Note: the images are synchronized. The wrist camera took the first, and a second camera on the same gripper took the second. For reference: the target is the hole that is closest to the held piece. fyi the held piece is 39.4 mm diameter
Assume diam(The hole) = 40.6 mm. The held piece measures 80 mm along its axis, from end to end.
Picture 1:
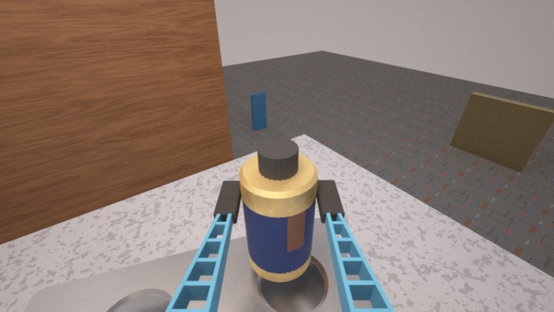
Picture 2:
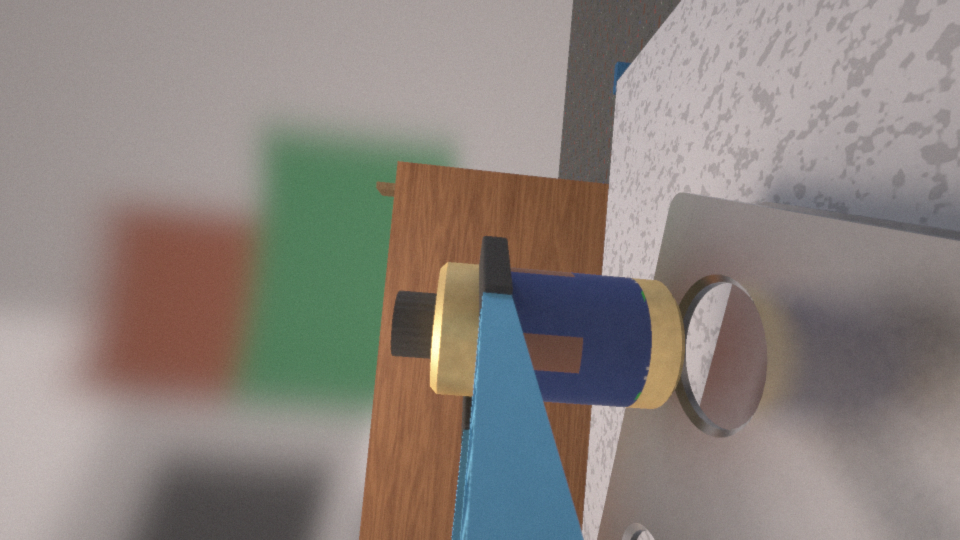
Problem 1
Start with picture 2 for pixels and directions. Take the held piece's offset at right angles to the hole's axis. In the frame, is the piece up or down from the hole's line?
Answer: It's up from the line in the frame.
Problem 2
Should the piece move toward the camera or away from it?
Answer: toward
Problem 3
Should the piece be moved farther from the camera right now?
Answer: No
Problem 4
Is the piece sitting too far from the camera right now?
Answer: Yes
